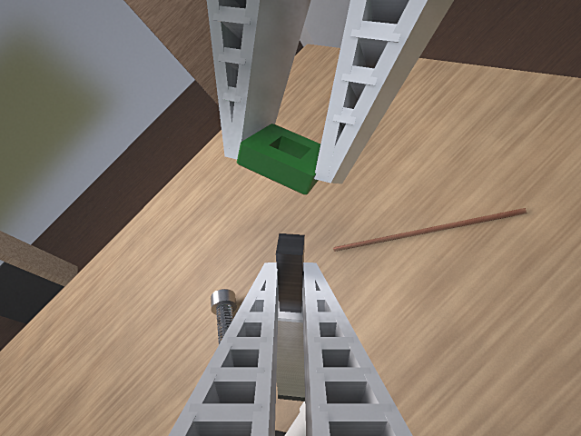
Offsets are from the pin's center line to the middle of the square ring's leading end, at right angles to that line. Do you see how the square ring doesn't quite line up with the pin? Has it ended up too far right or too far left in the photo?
It's ended up too far left.
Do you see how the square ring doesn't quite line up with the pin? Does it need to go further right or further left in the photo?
It needs to go further right.
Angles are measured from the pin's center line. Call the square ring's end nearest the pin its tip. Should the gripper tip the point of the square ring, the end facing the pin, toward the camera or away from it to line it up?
Away from it
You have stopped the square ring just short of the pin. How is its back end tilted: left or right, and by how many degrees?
Right, 16°
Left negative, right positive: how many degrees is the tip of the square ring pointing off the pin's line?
-16°
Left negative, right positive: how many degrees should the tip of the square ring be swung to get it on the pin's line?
16°
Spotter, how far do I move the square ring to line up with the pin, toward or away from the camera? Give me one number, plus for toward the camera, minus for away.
+4.6 mm
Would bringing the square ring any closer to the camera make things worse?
No
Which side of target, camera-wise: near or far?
Far.
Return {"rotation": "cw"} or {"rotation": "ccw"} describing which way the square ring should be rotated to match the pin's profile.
{"rotation": "ccw"}
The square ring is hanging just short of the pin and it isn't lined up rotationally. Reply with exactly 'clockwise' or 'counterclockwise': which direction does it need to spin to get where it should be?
counterclockwise
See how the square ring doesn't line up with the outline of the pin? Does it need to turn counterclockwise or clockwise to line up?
counterclockwise
